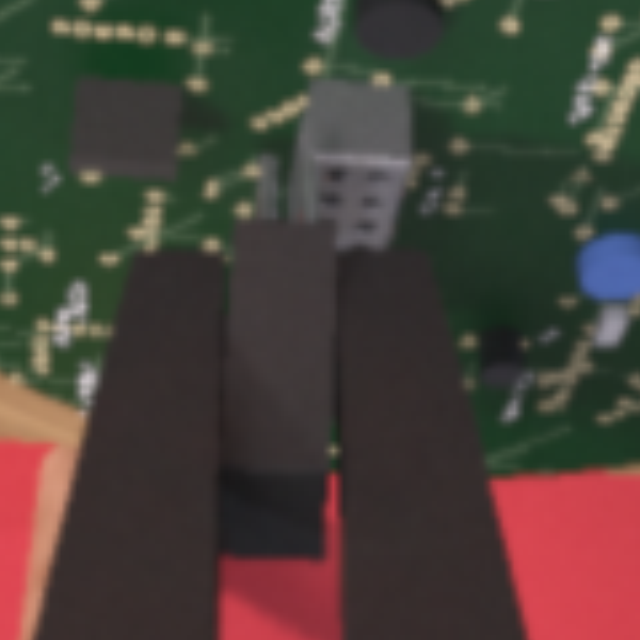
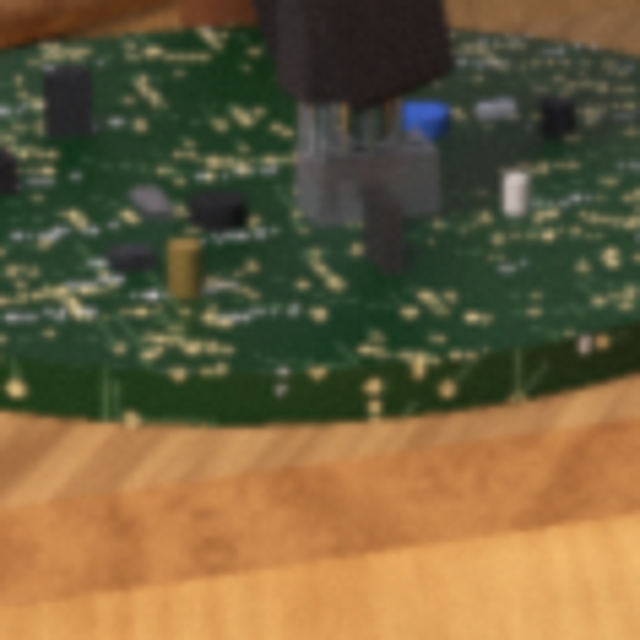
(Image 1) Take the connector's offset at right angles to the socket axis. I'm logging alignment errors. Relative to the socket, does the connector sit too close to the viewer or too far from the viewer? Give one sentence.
It sits too close to the viewer.

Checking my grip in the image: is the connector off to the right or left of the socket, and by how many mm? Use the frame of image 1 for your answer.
Left, 5.0 mm

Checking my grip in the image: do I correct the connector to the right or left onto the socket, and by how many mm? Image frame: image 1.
Right, 5.0 mm

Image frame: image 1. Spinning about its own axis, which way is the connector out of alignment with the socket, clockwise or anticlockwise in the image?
It's out anticlockwise.

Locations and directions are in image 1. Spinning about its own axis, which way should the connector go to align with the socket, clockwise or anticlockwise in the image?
It should go clockwise.

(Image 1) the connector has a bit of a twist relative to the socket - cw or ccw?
ccw

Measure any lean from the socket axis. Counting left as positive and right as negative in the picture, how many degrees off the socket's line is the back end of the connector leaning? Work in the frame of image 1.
2.2°
